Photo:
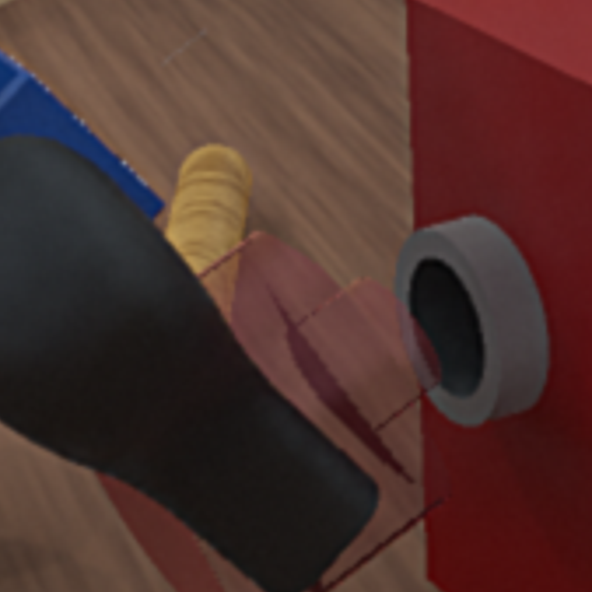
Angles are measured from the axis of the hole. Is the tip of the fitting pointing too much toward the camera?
Yes

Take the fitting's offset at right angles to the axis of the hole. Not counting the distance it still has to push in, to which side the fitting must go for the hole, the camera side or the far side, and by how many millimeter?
To the far side, 6.1 mm.

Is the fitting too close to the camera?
Yes.

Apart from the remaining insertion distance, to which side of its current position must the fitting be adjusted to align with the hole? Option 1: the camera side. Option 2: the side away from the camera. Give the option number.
2

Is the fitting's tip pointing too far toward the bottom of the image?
No

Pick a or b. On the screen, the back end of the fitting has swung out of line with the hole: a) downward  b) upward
a

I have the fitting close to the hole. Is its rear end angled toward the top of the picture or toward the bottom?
Bottom

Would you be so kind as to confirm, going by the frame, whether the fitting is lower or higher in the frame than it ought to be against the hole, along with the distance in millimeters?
Higher, 1.1 mm
